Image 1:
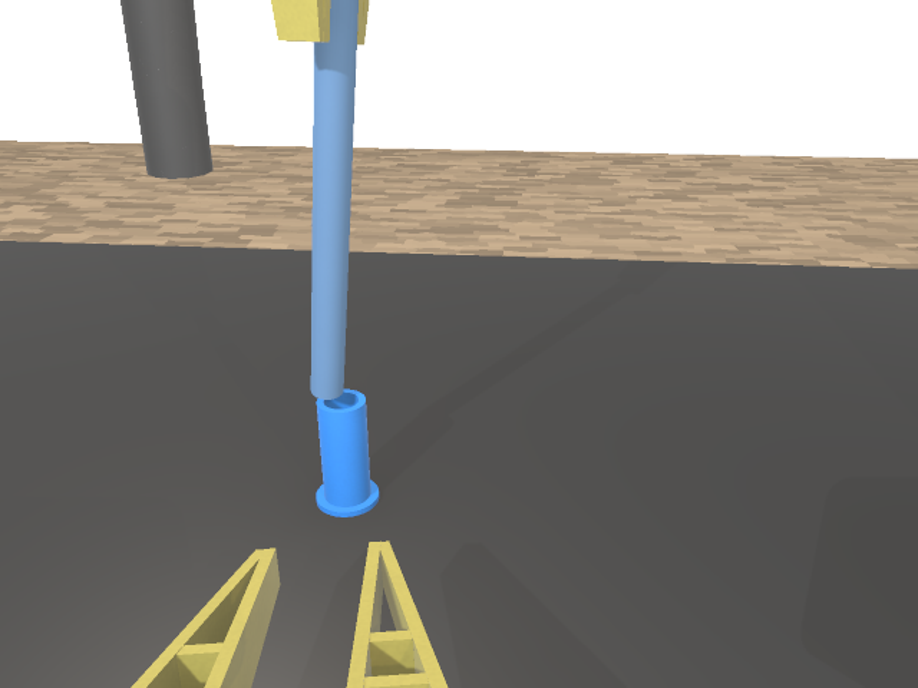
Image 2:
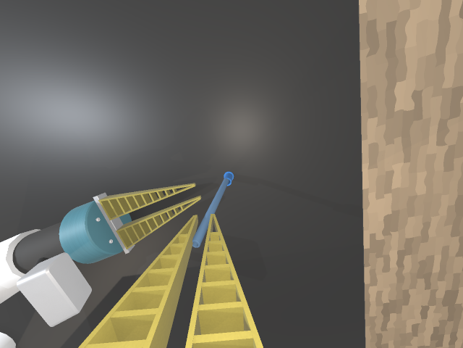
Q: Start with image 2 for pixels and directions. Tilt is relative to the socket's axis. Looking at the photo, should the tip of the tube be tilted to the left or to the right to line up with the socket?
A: To the left.
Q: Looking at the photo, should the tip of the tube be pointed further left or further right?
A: It should be pointed further left.
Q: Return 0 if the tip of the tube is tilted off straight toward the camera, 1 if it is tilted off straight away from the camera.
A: 0
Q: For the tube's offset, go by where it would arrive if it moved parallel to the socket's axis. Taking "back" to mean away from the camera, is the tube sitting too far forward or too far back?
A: too far forward
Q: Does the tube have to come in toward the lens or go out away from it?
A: out
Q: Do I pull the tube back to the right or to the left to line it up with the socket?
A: right
